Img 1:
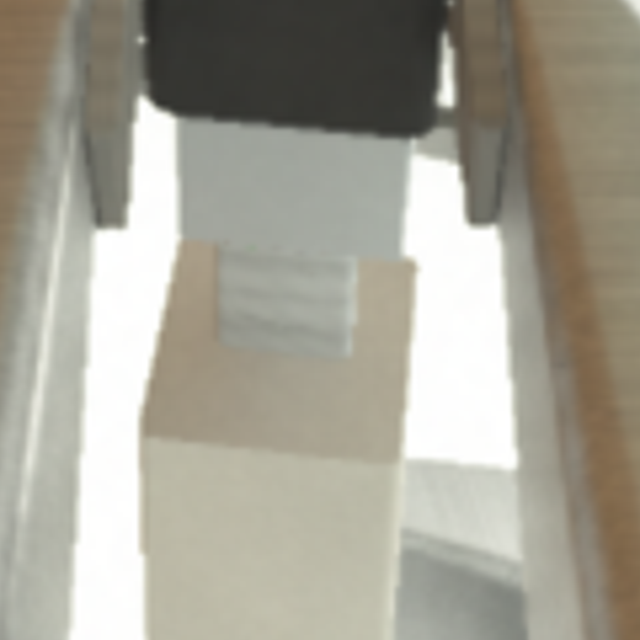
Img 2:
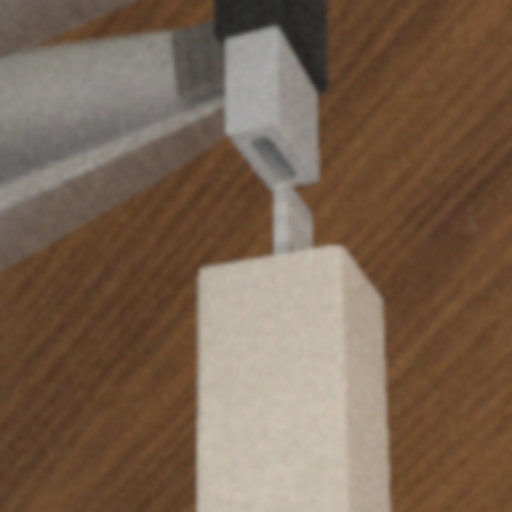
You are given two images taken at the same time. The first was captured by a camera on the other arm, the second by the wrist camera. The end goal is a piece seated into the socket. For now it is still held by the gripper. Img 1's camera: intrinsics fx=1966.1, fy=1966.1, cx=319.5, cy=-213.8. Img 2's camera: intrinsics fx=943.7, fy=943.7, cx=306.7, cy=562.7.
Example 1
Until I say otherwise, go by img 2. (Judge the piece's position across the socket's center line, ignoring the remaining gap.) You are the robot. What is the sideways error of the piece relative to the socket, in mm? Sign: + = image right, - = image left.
+2 mm
